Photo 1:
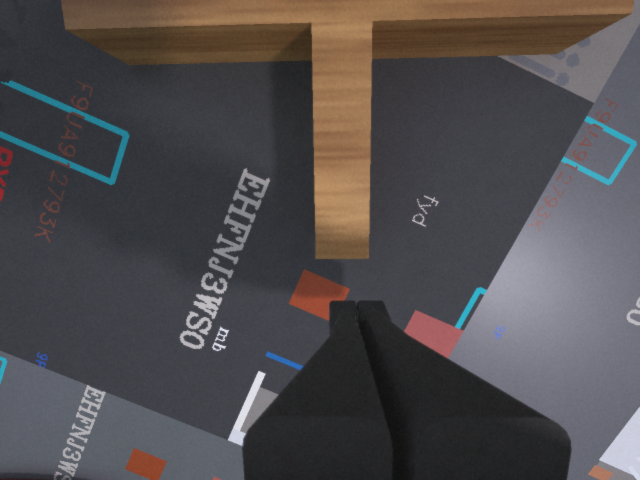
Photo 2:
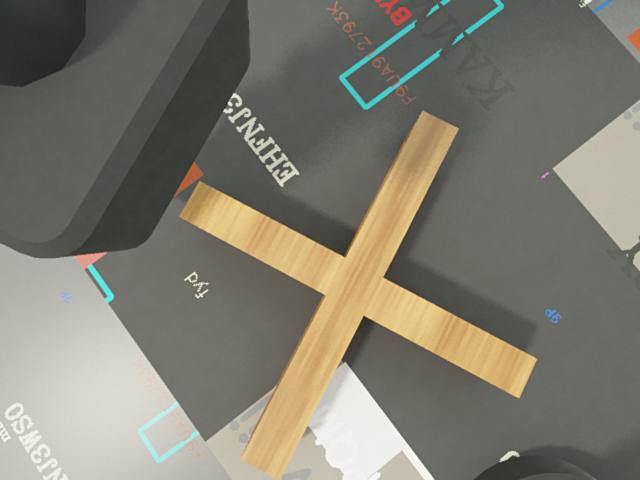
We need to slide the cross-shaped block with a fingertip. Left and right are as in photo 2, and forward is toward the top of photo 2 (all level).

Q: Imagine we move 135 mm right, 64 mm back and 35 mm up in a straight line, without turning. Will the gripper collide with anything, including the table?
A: Yes.
